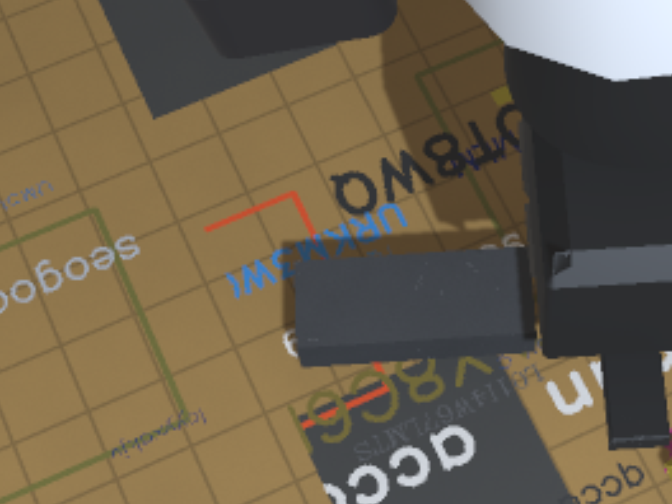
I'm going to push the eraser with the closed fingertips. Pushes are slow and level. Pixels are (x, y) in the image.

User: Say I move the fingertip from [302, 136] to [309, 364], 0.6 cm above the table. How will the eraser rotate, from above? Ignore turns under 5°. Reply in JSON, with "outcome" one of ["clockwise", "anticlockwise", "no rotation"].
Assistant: {"outcome": "anticlockwise"}
